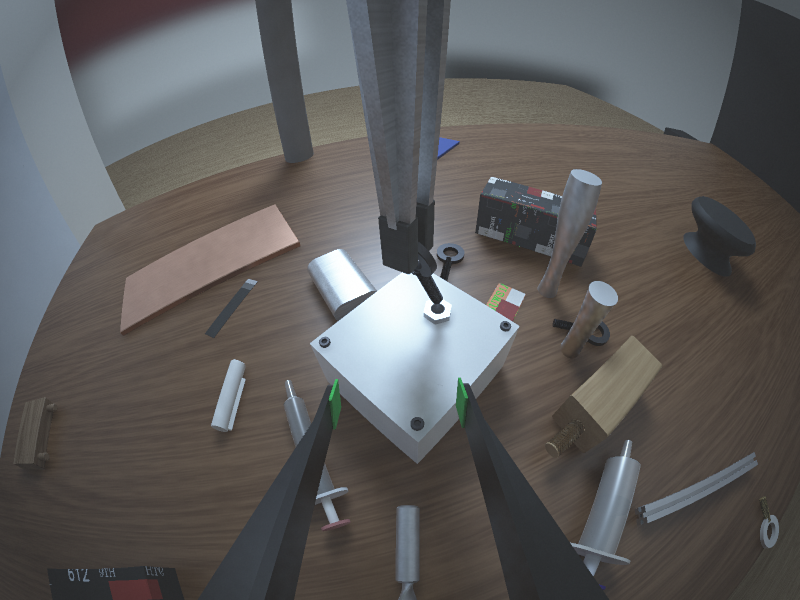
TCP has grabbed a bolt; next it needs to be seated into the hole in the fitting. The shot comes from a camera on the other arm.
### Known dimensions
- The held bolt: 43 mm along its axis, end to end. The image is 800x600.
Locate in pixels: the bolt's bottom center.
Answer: [437, 299]

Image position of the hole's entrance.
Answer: [437, 308]

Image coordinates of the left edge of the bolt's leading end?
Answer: [431, 300]

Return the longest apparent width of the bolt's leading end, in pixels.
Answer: 12

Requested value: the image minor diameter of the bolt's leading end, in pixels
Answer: 9

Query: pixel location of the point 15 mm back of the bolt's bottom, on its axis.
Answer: [426, 280]

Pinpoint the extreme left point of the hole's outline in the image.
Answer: [430, 308]

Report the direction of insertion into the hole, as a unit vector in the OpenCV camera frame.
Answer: [0.04, 0.67, 0.75]

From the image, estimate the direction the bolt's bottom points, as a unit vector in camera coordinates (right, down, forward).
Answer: [0.40, 0.55, 0.73]

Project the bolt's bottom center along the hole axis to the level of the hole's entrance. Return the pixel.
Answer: [436, 310]

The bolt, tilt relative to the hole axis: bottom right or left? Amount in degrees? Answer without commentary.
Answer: 20 degrees right

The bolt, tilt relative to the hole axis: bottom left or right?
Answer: right

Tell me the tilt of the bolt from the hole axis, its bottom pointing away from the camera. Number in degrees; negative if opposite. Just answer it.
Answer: +8

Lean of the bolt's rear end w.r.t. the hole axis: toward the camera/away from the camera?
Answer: toward

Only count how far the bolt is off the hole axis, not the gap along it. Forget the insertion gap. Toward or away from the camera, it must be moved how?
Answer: Away from the camera

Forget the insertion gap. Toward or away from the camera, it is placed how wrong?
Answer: Too much toward the camera
